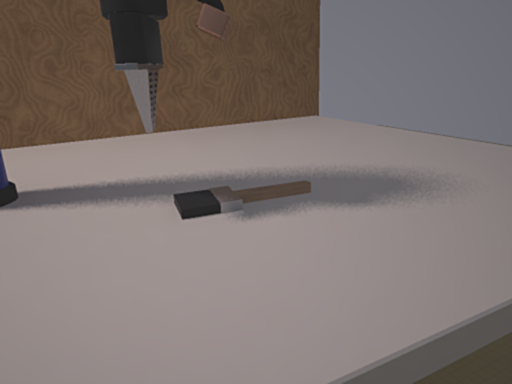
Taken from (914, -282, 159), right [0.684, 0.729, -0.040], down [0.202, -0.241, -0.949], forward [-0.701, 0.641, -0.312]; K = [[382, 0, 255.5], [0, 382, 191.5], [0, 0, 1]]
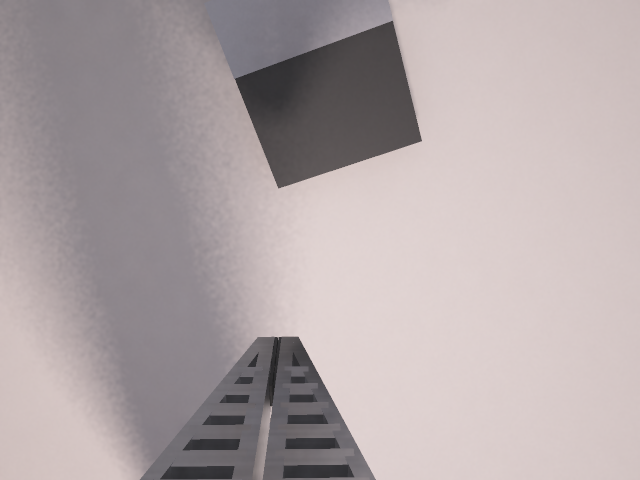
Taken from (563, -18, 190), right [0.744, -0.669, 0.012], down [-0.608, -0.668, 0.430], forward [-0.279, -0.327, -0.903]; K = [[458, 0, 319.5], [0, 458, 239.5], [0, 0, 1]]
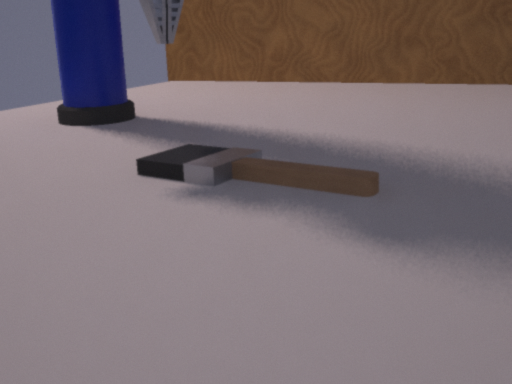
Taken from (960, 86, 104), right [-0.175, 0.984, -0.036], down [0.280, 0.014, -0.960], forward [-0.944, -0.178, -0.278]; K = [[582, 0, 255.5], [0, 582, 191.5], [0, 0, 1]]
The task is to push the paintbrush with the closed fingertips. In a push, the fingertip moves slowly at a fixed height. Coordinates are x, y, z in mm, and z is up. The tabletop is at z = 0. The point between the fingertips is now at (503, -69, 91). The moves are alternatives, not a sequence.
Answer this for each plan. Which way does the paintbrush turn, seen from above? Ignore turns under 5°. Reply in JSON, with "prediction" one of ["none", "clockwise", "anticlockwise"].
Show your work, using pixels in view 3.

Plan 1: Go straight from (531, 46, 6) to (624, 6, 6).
Center of mass: (233, 166)
Path: (308, 157) to (230, 190)
Looking along the push, its line passes 34 mm left of the center of mass.
Pushing on the left turns it clockwise.
Answer: {"prediction": "clockwise"}

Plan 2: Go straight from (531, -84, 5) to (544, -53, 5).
Center of mass: (233, 166)
Path: (144, 157) to (177, 161)
The line of the push goes through the center of mass.
That leaves almost no lever to turn it.
Answer: {"prediction": "none"}
